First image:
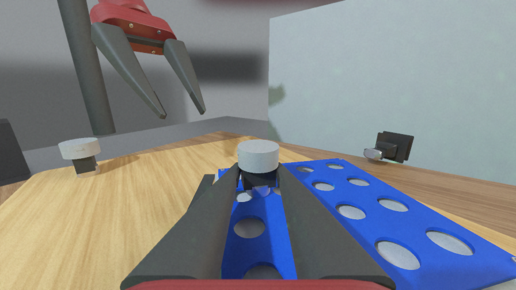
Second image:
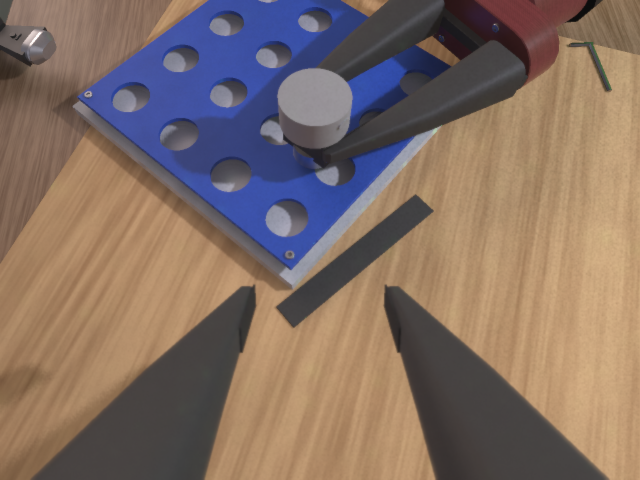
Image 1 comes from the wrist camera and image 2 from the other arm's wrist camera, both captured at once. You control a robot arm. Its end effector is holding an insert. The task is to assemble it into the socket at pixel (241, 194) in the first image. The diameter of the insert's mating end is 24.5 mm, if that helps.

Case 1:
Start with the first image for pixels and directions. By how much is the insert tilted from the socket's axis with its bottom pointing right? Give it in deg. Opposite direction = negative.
-0.4
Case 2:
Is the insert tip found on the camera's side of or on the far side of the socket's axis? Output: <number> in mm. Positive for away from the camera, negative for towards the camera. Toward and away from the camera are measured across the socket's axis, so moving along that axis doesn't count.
+3
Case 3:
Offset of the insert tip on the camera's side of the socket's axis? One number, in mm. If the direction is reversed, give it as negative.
-3
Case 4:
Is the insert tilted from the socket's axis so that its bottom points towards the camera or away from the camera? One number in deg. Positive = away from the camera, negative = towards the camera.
+1.1
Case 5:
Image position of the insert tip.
(257, 191)
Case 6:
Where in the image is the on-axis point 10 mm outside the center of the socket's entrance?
(241, 185)
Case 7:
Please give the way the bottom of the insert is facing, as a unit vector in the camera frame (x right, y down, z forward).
[-0.01, 0.95, 0.32]
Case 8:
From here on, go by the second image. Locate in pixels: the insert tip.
(313, 152)
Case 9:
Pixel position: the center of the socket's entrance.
(335, 168)
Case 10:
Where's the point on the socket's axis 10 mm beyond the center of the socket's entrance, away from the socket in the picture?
(335, 158)
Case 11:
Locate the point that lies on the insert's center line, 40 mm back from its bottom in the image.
(314, 108)
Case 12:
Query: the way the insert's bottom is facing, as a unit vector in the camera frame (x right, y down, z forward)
[-0.03, 0.43, 0.90]
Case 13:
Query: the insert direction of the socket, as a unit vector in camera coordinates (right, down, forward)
[-0.02, 0.42, 0.91]
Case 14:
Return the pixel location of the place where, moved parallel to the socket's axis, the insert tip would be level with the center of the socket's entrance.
(313, 154)
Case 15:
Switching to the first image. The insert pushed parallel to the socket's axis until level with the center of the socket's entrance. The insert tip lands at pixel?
(257, 192)
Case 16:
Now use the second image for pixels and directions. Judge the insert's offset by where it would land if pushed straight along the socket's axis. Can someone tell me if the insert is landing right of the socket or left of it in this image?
It's landing left of it.
